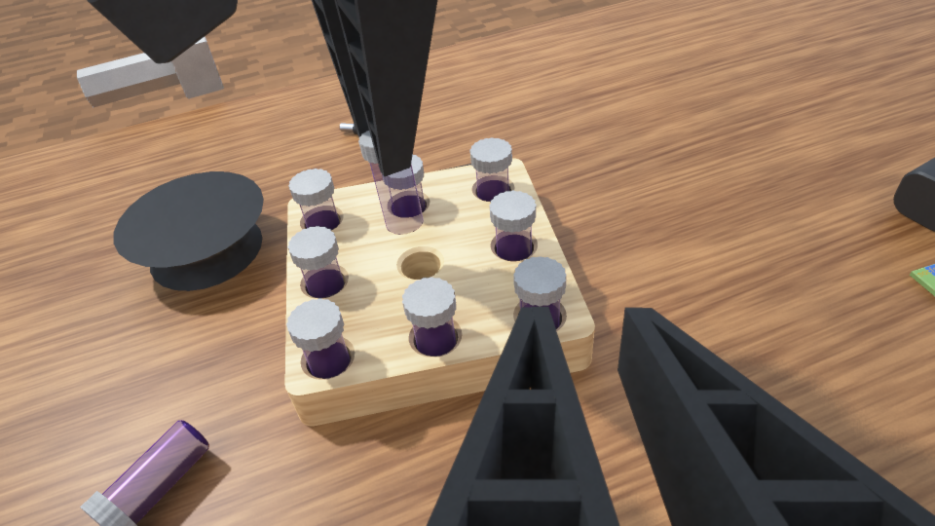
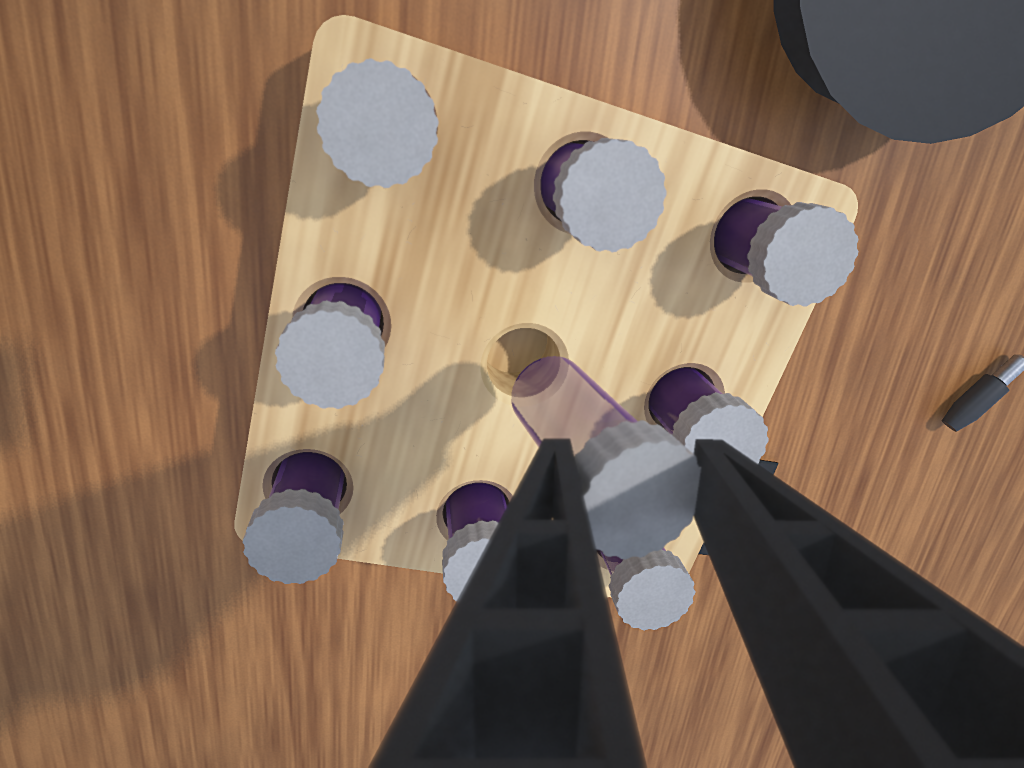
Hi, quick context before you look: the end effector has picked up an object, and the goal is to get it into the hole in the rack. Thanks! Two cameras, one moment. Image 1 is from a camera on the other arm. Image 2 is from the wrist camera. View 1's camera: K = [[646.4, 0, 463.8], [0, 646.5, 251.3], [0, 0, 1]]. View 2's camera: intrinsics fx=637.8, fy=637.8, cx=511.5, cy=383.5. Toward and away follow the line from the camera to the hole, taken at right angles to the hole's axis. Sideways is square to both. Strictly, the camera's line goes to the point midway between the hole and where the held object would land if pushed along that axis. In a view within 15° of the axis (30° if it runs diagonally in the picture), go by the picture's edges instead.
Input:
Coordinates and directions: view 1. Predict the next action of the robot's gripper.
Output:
Tilt the object's tail end 2° right and 8° towards the camera, pivoting on its tip. Shift the object 3.9 mm right. Then slide it straight in.
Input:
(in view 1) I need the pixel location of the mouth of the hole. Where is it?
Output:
(420, 262)
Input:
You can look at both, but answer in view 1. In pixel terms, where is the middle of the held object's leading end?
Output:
(405, 224)
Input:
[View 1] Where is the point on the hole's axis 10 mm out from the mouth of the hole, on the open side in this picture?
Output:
(417, 247)
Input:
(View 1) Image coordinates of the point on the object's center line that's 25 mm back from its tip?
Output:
(394, 177)
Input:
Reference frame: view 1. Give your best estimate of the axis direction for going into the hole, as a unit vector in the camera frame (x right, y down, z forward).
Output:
[0.08, 0.72, 0.69]
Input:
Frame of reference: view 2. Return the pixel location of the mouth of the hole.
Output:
(525, 365)
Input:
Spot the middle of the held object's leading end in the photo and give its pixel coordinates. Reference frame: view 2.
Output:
(547, 391)
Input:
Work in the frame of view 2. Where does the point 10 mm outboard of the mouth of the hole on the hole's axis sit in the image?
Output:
(531, 380)
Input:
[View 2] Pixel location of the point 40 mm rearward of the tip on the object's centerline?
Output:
(629, 485)
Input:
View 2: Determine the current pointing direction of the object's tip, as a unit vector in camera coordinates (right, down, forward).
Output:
[-0.29, -0.38, 0.88]
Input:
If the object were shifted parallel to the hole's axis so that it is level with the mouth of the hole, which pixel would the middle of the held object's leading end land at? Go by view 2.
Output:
(528, 352)
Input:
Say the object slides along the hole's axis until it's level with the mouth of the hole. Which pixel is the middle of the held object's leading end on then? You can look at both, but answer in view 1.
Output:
(412, 264)
